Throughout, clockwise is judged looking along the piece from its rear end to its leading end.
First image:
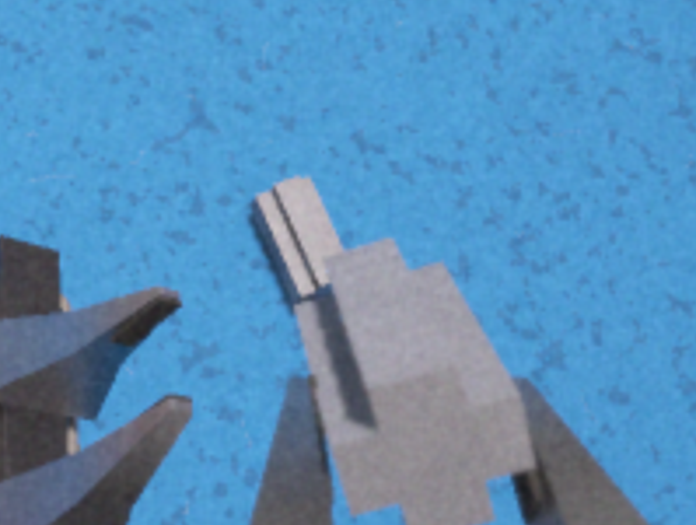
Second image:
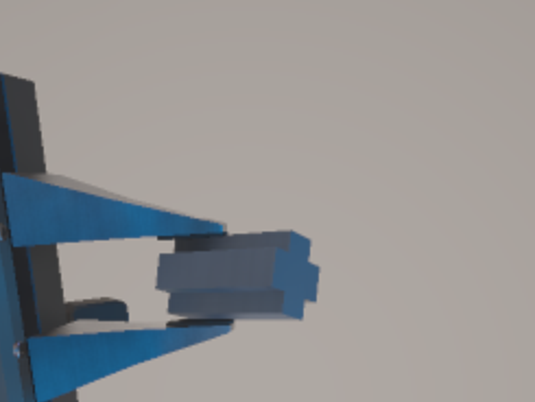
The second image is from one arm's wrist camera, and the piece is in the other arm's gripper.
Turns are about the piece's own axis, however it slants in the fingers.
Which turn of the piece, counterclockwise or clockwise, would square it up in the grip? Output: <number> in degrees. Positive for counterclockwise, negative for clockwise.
-19

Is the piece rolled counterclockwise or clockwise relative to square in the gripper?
Counterclockwise
